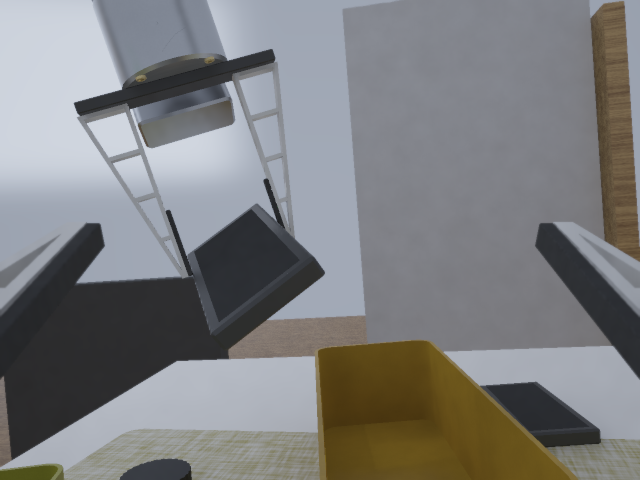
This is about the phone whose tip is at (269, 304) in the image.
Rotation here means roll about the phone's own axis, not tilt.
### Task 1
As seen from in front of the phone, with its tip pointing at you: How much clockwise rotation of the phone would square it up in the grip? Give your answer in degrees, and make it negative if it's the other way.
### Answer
19
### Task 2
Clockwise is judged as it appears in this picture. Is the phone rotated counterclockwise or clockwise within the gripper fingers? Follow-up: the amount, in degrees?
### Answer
Counterclockwise, 19 degrees
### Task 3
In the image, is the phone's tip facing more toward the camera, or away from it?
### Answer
Toward
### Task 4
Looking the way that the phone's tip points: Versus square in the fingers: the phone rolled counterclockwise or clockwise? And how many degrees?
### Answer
Clockwise, 19 degrees
